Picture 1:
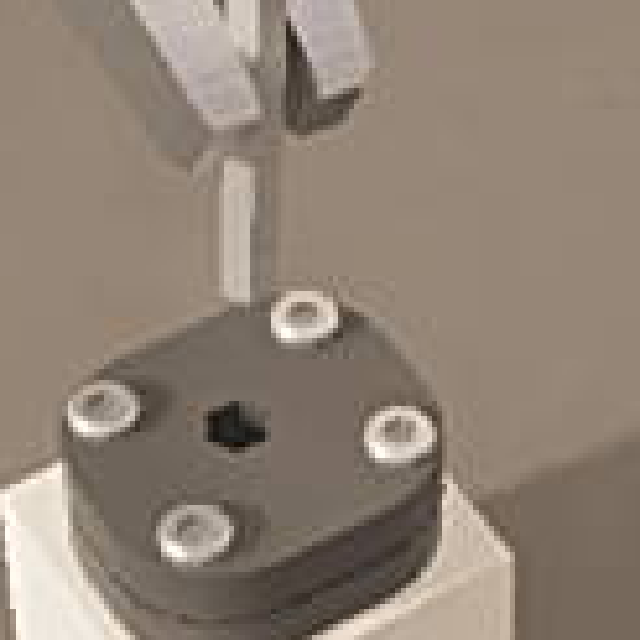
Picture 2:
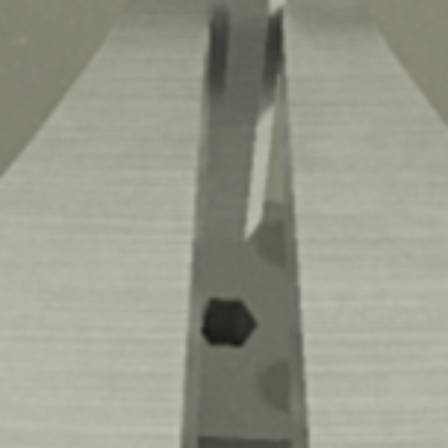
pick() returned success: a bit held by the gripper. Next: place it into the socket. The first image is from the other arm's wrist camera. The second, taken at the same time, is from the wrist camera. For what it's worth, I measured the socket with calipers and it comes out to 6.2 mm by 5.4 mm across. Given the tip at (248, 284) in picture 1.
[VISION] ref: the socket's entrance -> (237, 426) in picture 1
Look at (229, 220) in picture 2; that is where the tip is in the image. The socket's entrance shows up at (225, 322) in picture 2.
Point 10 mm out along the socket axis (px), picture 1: (233, 348)
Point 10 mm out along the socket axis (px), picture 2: (238, 264)
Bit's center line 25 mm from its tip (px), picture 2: (246, 29)
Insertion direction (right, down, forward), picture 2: [-0.13, 0.75, 0.65]
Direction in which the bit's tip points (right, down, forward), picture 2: [-0.06, 0.75, 0.66]
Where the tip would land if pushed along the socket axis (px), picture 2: (207, 322)
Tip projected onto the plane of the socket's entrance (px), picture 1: (254, 417)
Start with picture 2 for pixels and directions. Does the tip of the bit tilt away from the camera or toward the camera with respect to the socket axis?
Away
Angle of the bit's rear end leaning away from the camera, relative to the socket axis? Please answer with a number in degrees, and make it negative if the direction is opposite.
-2
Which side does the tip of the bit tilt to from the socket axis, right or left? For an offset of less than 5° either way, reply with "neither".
neither
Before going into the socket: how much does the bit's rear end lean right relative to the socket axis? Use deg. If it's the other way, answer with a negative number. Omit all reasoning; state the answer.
-4
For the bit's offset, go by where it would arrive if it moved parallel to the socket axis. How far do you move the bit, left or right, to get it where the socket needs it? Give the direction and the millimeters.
2 mm right
